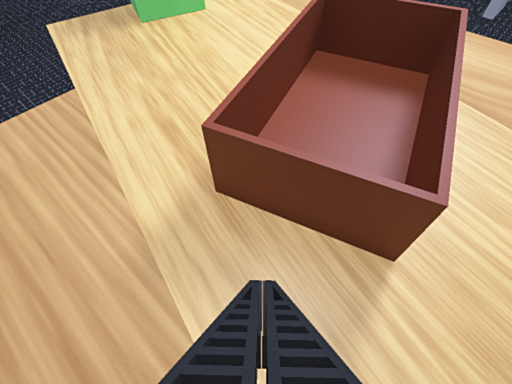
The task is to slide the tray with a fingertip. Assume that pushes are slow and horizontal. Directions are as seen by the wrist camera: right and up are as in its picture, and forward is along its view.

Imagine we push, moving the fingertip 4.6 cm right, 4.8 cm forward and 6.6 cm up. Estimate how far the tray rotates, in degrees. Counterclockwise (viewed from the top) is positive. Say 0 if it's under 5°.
0

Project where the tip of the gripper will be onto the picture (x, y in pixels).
(336, 155)

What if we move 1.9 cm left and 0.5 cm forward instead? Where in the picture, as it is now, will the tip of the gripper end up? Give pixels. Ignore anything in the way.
(219, 289)

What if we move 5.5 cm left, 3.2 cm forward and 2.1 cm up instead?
(160, 233)
